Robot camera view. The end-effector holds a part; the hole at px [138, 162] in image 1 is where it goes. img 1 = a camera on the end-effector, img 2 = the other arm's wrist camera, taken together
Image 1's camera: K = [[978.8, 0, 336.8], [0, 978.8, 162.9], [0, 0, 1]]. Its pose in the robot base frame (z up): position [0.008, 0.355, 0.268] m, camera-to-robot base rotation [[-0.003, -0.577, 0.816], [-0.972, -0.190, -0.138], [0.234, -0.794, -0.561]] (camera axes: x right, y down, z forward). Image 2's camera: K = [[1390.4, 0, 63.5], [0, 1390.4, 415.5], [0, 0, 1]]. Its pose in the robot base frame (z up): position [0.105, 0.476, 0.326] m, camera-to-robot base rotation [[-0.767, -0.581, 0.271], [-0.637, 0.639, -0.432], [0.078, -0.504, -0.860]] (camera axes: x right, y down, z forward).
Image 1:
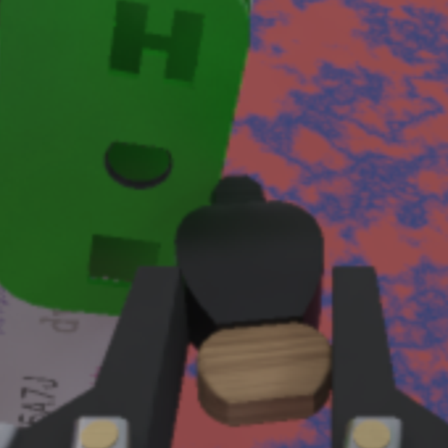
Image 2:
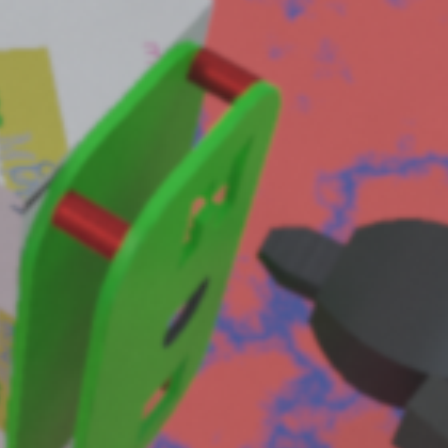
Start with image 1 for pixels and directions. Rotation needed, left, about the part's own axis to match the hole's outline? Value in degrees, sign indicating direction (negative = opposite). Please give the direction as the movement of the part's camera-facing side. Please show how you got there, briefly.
Across its tip, its midline runs from (220,182) to (248,180)
Matched to the hole, that would run from (221,180) to (248,182)
So it's rolled about 11° left
Final answer: -11
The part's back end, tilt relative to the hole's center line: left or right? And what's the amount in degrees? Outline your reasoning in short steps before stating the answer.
Tip at (234,181)
50 mm back along its center line: (268,394)
If it were straight, that would be at (233,391)
The difference has a component of 35.3 px right
At about 6.91 px/mm, that's 35.3 / 6.91 = 5.1 mm
Its back end leans asin(5.1 / 50) = 6° that way, so its tip points left
Final answer: Right, 6°
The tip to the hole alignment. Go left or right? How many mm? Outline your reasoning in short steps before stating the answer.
Tip at (234,181), hole at (138,162)
Gap along the axis ≈ 2.6 mm
Pushed straight in, it lands at (234,173)
Its miss has a component of 97.0 px right
Scale that way ≈ 5.45 px/mm
Offset = 97.0 / 5.45 = 17.8 mm
Final answer: Left, 17.8 mm
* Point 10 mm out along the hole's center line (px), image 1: (133,196)
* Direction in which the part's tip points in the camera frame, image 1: [-0.18, -0.61, 0.78]
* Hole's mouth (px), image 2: (185,312)
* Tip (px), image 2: (263,242)
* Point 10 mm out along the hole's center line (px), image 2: (243,347)
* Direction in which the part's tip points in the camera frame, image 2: [-0.87, -0.46, 0.18]
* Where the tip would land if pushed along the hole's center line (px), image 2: (248,233)
